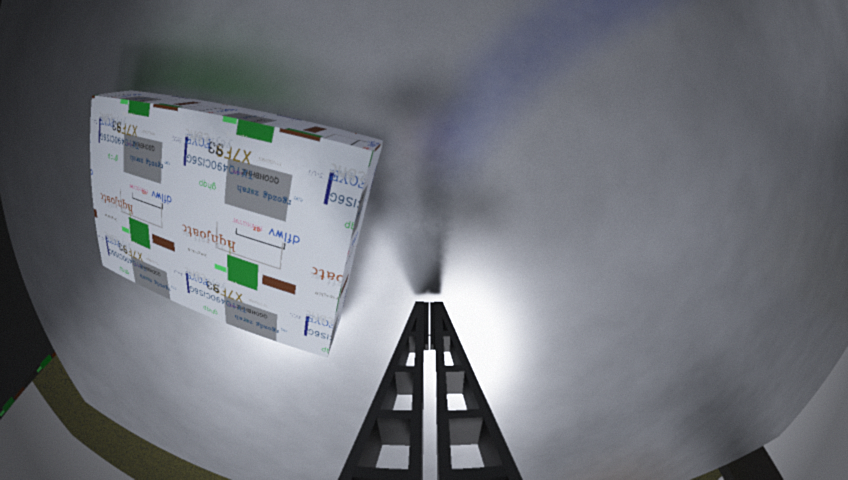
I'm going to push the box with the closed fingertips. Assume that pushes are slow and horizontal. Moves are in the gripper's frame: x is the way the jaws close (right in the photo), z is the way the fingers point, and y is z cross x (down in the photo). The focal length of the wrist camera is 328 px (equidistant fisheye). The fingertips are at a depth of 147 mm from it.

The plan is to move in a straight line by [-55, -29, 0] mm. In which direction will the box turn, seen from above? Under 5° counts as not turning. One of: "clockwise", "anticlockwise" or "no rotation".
no rotation

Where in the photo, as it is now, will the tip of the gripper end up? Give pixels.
[300, 247]

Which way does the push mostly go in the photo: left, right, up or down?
left
